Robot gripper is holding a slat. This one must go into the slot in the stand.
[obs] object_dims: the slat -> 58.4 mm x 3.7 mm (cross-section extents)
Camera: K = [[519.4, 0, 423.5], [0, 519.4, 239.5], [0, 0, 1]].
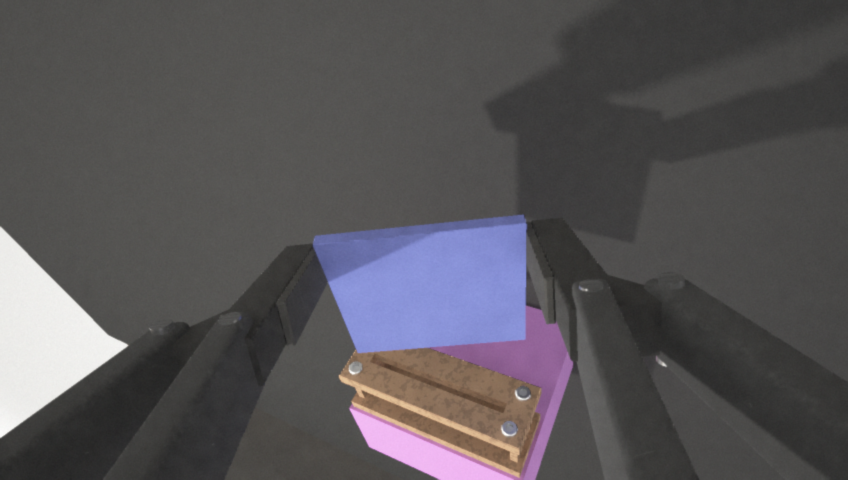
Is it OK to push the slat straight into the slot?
No. Turn the slat 27° clockwise, as seen from its back end. Shift the slat 5.2 mm to the left and 3.8 mm further from the camera. Then slide it straight in.
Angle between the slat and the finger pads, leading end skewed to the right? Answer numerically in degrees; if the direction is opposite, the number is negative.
0
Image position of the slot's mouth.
(434, 381)
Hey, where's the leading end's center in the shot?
(440, 342)
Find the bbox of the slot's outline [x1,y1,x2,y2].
[369, 353, 507, 413]
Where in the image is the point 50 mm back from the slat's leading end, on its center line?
(420, 244)
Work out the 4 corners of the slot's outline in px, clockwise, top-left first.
(374, 353), (507, 403), (503, 413), (369, 361)
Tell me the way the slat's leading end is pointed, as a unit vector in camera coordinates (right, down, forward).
[0.13, 0.69, 0.71]
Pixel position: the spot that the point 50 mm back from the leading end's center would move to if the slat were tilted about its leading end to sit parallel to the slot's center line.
(419, 244)
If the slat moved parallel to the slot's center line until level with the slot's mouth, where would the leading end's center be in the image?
(449, 387)
